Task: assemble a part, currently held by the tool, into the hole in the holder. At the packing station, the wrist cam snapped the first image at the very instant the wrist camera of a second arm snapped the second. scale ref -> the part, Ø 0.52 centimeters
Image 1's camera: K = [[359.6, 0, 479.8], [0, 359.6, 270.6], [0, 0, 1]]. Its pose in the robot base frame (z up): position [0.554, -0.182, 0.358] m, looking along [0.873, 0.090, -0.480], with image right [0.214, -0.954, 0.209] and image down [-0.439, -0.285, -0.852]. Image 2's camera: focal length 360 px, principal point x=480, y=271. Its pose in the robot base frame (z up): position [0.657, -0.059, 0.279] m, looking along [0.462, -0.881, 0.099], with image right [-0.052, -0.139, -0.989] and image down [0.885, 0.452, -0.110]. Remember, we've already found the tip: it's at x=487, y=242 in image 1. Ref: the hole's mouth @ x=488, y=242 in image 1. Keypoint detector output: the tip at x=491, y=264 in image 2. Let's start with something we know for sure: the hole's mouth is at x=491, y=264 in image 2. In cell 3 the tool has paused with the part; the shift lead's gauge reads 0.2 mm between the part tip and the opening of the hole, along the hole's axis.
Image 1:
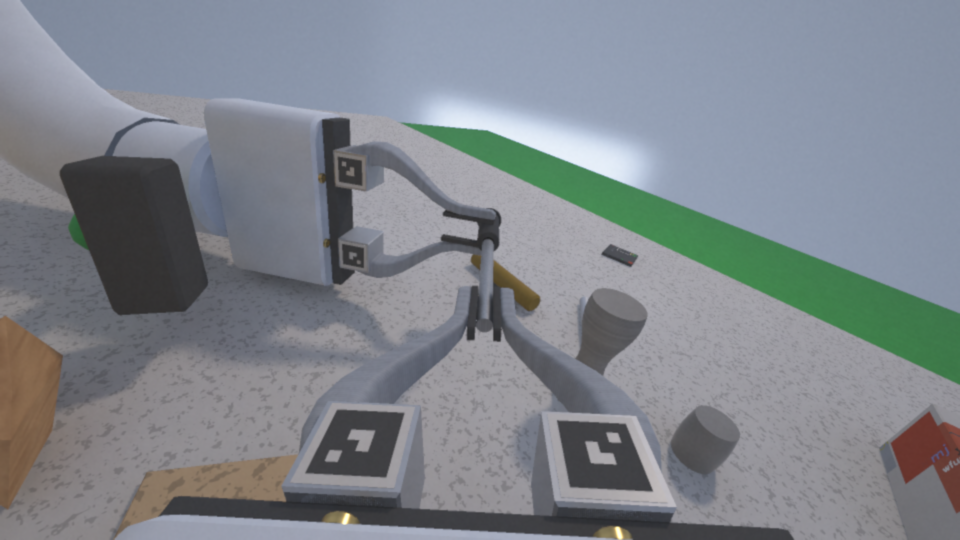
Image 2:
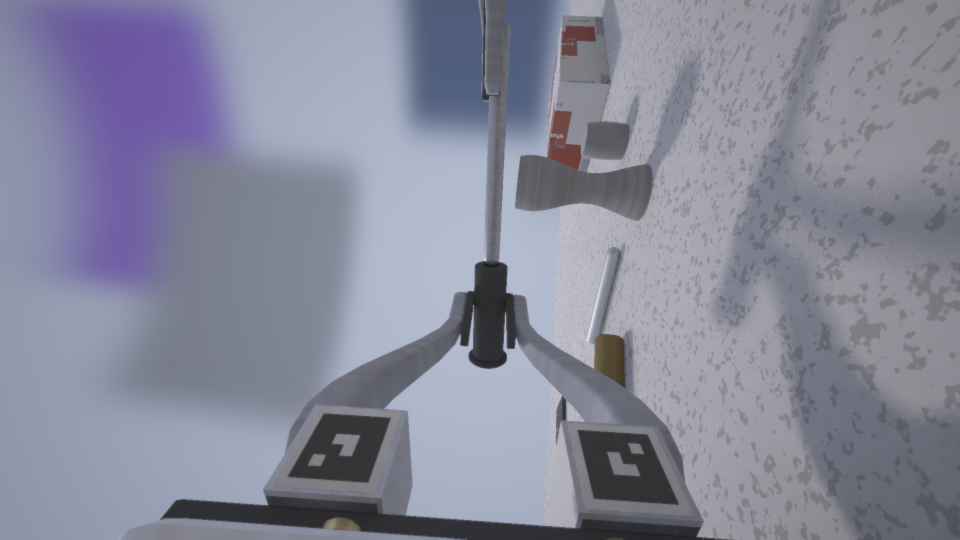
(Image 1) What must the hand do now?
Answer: It's lined up and straight, so slide it straight in.
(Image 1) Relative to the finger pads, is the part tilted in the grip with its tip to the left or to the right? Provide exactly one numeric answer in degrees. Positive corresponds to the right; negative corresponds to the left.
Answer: 0.0
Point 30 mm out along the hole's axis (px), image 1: x=487, y=270
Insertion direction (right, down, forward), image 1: [0.03, -0.44, 0.90]
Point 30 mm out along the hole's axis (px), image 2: x=494, y=171
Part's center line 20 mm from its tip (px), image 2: x=493, y=204
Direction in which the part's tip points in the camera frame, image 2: [-0.03, 0.95, 0.30]
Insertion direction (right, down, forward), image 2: [-0.03, 0.95, 0.30]
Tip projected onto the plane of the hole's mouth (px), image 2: x=491, y=265
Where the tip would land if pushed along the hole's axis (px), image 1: x=487, y=242
